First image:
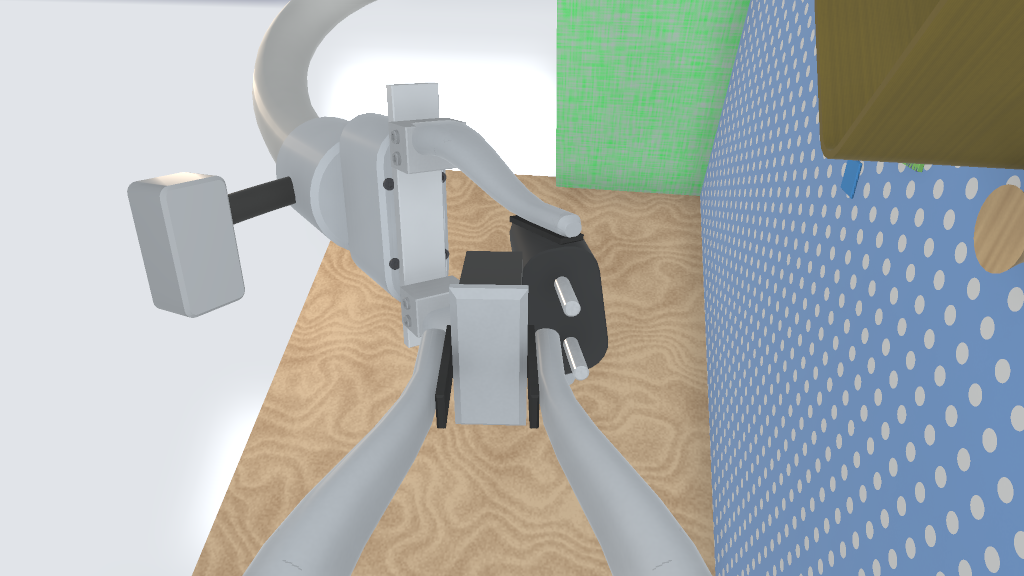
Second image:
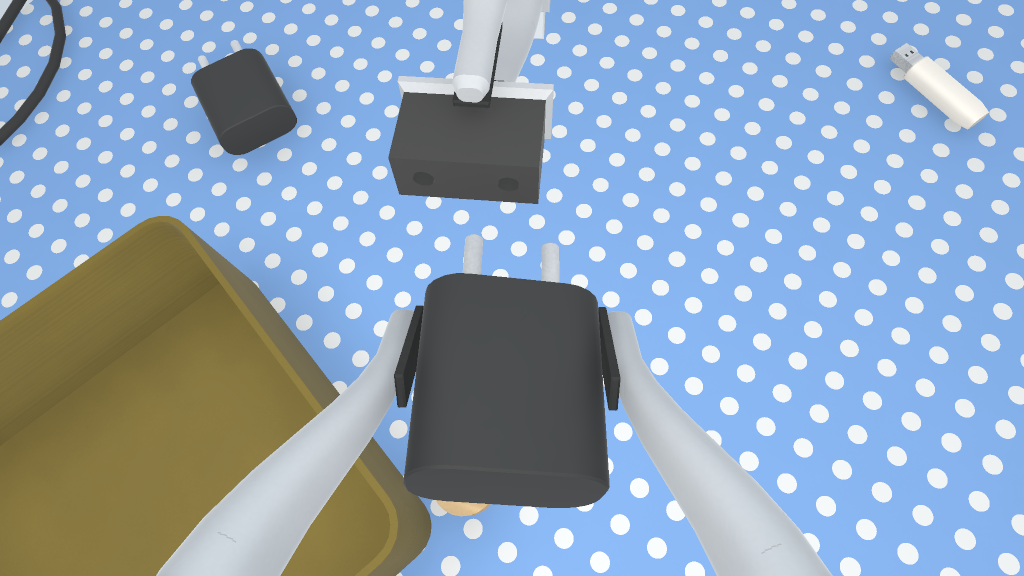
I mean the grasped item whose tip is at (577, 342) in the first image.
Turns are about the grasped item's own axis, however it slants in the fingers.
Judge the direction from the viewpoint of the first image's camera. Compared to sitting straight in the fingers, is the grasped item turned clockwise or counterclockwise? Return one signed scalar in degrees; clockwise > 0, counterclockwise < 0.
-9
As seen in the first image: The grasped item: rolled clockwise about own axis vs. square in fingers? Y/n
no
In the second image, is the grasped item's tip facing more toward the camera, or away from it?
away
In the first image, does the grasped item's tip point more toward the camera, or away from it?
toward
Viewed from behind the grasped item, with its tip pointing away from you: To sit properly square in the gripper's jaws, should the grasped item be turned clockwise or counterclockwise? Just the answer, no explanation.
counterclockwise
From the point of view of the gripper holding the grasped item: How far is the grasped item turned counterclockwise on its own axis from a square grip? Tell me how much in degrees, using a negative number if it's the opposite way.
-9
